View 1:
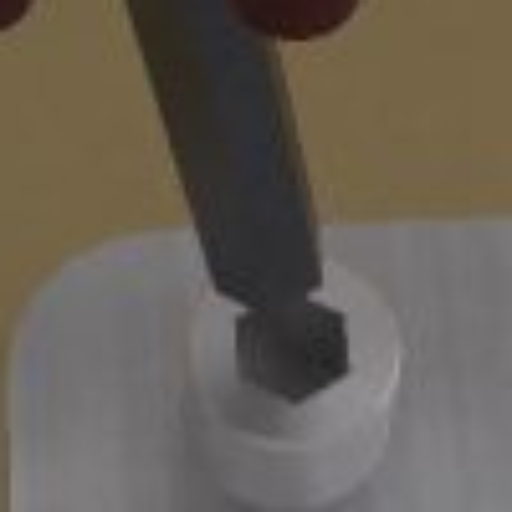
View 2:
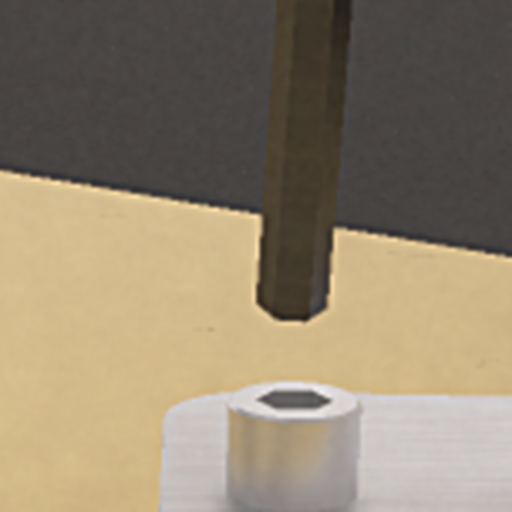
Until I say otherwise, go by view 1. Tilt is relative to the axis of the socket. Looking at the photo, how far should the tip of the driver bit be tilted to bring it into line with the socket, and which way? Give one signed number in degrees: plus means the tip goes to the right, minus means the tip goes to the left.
-8°

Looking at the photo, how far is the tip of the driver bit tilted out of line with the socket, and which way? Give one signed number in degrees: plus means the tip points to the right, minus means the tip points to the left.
8°

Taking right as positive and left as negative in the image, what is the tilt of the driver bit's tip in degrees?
8°

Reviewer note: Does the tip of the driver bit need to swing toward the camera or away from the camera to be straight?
The tip needs to swing 3° toward the camera.

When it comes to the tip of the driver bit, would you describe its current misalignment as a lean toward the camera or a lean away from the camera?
Away

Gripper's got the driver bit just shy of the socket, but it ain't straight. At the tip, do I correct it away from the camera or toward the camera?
Toward

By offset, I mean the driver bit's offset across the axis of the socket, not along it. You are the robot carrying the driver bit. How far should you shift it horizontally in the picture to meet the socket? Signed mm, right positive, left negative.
+2.0 mm
